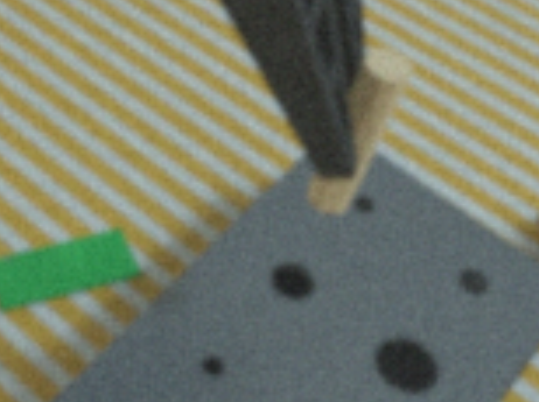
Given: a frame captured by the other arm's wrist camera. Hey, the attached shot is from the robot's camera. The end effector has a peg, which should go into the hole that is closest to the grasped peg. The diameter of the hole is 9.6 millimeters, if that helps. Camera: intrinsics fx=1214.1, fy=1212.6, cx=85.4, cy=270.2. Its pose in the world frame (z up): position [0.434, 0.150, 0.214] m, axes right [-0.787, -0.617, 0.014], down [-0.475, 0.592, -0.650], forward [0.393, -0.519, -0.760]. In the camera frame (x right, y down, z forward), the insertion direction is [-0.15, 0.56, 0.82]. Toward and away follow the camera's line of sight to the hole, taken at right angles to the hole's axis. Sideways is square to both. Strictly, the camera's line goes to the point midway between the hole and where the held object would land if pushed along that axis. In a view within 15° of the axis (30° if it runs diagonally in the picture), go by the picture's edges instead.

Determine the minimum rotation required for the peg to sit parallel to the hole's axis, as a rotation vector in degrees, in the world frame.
[-3, -2, 0]

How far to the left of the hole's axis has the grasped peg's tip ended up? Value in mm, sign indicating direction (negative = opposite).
1.4

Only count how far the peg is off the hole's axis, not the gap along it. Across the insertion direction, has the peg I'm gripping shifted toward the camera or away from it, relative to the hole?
It has shifted toward the camera.

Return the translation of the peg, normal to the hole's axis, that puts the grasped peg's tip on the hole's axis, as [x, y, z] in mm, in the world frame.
[-0.9, -2.3, -0.2]

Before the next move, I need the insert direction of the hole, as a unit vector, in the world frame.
[0.17, 0.00, -0.99]

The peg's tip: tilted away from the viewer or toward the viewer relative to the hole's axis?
Toward

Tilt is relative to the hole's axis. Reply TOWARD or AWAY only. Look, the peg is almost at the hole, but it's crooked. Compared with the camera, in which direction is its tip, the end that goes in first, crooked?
TOWARD

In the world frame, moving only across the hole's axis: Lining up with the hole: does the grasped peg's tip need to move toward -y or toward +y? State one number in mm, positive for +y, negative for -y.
-2.3

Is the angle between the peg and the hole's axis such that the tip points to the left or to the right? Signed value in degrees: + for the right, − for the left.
2
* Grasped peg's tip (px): [328, 197]
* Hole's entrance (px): [292, 280]
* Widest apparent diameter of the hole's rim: 46 px
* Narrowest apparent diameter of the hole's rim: 36 px
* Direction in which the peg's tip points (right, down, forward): [-0.15, 0.61, 0.78]
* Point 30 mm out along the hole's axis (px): [337, 193]
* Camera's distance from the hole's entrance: 25.8 cm
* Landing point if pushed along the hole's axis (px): [283, 284]
